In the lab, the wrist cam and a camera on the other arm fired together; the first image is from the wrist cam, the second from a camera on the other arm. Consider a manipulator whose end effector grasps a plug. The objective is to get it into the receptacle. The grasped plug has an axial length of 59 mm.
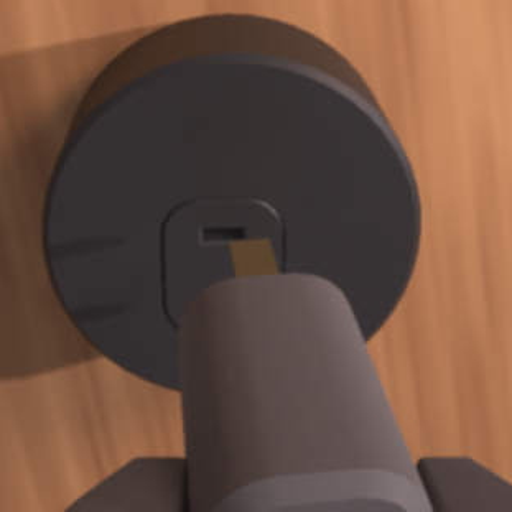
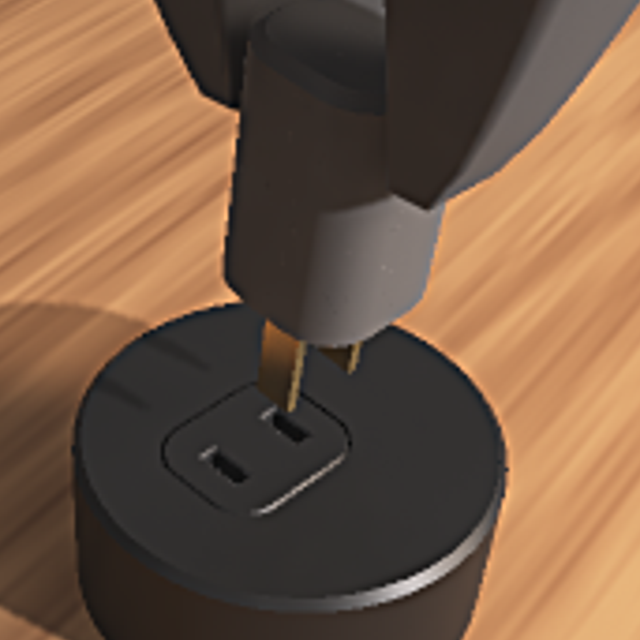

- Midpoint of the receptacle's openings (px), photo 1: (223, 268)
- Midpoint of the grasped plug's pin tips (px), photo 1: (249, 279)
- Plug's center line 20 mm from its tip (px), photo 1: (266, 354)
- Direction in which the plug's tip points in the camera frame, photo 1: [-0.13, -0.27, 0.96]
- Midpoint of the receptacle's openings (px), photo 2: (256, 445)
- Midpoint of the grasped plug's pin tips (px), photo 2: (305, 380)
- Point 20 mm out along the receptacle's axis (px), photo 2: (264, 344)
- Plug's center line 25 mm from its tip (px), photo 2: (329, 249)
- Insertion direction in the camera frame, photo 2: [-0.04, 0.69, 0.72]
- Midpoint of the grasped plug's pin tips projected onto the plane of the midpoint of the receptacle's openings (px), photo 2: (299, 442)
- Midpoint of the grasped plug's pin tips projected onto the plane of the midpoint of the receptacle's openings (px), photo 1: (245, 240)
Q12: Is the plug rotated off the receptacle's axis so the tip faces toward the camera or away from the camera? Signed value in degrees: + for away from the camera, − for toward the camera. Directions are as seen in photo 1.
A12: 0
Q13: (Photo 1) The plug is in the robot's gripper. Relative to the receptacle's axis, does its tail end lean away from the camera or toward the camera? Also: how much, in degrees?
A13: 0°
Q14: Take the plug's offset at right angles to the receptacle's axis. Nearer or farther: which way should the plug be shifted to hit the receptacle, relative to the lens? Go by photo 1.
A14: Farther
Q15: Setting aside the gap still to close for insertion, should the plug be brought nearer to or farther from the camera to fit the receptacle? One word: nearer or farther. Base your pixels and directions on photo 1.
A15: farther
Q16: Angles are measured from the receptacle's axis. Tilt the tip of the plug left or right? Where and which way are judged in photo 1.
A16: Right
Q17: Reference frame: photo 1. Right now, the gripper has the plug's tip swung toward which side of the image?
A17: Left
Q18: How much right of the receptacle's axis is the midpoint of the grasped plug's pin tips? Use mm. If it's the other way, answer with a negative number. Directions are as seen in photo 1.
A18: 4.1
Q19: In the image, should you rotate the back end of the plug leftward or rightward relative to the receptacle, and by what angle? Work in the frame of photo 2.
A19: Leftward, 3°
